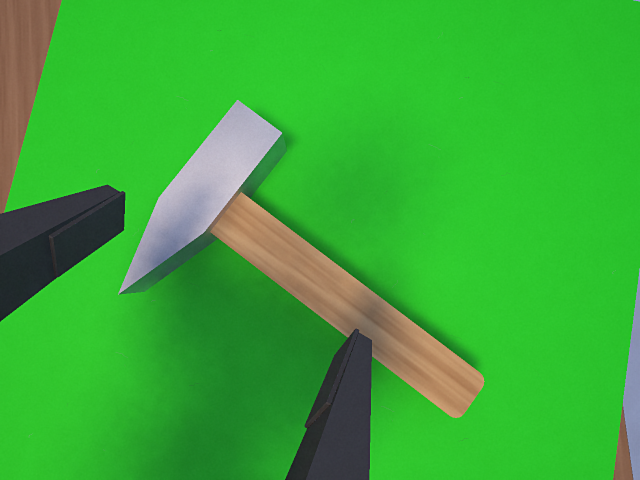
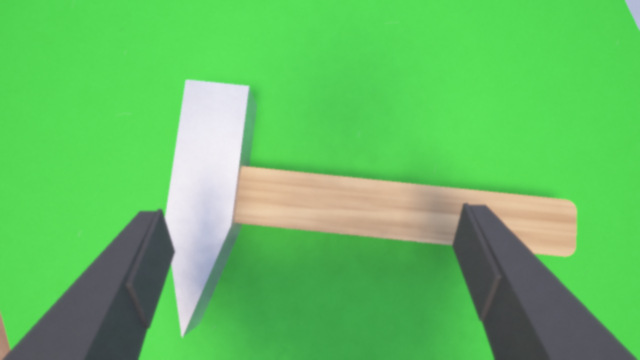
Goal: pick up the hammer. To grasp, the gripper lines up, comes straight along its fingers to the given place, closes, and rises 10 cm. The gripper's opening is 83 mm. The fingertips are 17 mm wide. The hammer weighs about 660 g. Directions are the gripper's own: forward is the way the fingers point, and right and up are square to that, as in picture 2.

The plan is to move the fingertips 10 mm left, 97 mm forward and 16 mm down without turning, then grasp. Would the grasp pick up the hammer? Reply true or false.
false

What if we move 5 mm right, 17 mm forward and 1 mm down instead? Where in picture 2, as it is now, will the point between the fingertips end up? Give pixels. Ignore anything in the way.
(330, 191)

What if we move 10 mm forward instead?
(313, 205)

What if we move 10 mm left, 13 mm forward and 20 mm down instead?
(286, 245)

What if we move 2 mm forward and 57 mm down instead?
(315, 335)
